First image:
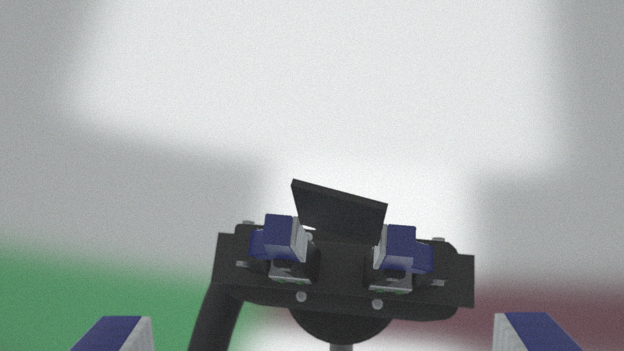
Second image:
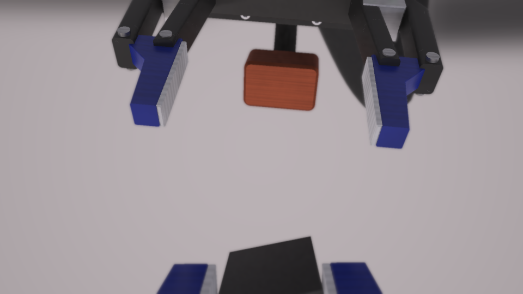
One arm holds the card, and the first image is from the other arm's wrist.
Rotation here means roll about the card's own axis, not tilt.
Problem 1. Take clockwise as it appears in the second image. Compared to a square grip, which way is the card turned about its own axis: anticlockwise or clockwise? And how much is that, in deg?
anticlockwise, 11 degrees

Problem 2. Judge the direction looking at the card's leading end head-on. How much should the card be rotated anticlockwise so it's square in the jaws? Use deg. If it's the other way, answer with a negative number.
11

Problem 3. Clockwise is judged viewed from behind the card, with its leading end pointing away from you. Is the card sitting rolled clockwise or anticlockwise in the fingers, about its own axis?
anticlockwise
